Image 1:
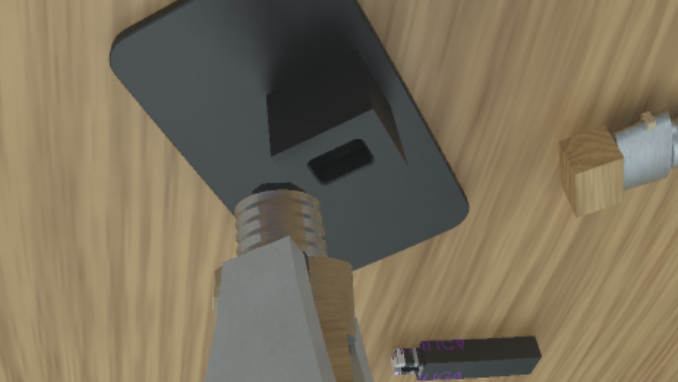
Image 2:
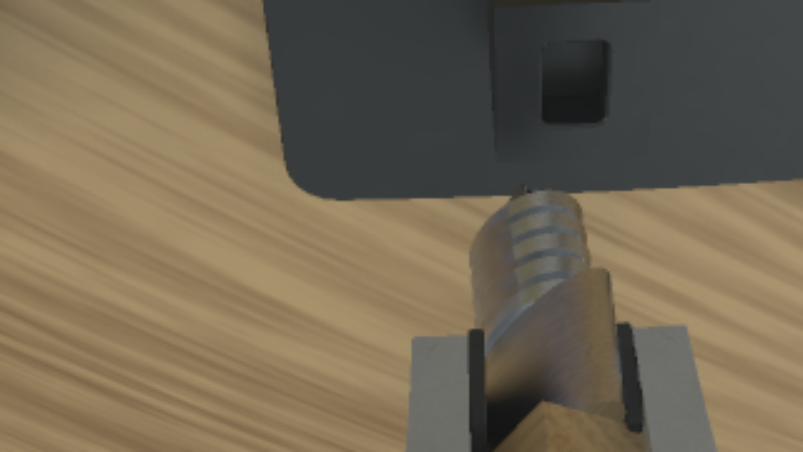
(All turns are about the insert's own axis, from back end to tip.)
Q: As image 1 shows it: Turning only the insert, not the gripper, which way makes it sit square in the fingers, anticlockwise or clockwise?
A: Anticlockwise
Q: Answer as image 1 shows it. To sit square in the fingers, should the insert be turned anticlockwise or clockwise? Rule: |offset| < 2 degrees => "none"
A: Anticlockwise
